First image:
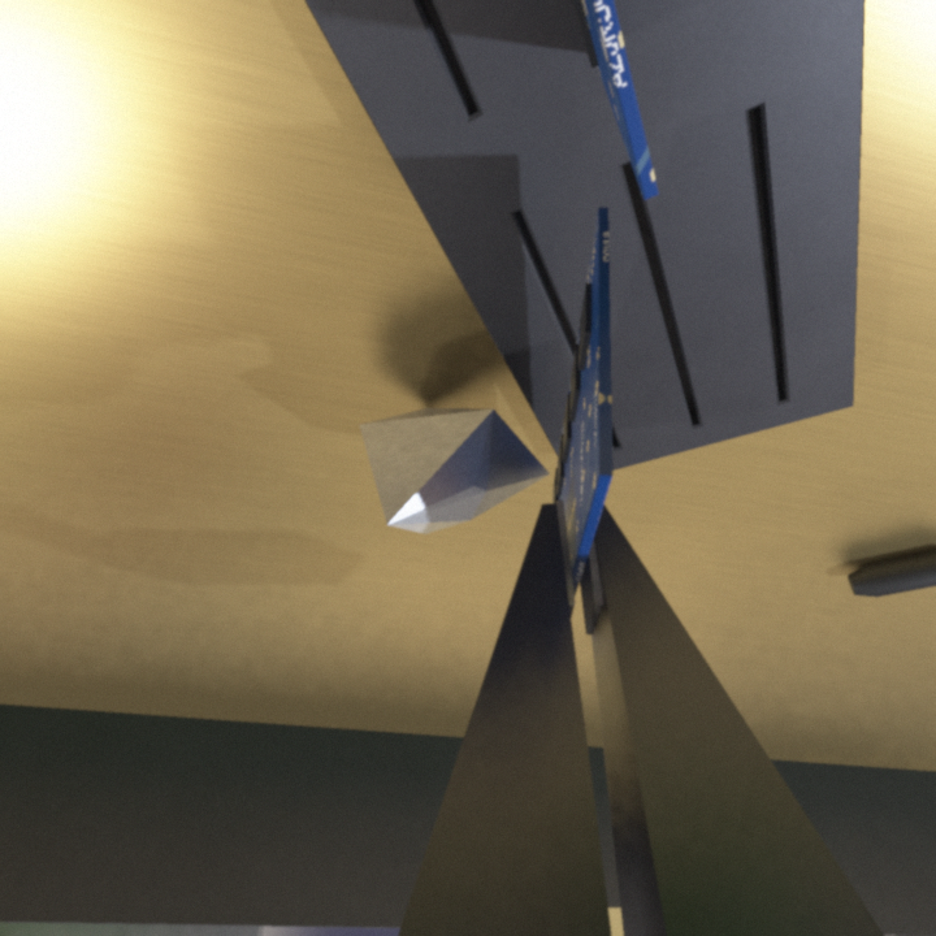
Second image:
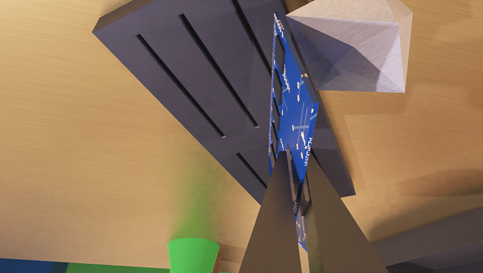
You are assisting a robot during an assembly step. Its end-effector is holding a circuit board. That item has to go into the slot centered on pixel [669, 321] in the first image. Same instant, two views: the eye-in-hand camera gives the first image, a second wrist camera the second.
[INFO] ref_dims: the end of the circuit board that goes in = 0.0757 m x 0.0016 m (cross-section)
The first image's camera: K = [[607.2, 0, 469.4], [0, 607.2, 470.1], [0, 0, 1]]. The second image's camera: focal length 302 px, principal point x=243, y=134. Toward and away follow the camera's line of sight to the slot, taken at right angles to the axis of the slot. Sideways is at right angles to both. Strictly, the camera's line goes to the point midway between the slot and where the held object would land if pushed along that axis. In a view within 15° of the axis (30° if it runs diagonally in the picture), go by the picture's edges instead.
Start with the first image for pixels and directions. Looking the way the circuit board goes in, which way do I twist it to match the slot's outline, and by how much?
Counterclockwise, 24°
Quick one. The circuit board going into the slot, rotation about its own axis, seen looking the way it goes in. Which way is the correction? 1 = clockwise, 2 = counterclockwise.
2
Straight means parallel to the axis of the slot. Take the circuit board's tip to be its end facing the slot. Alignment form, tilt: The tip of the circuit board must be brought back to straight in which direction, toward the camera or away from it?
The tip must be brought back 4° away from the camera.
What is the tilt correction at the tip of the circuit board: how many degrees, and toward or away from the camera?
4° away from the camera
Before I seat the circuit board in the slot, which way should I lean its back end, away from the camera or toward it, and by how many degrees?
Toward the camera, by 4 degrees.
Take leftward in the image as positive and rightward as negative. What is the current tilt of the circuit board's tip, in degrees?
-8°
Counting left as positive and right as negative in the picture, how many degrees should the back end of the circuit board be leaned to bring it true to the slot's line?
-8°
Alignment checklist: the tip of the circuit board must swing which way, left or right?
left
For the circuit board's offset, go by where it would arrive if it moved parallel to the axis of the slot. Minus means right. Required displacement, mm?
-21.1 mm
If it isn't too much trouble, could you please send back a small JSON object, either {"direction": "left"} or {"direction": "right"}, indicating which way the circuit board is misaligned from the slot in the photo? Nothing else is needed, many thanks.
{"direction": "left"}
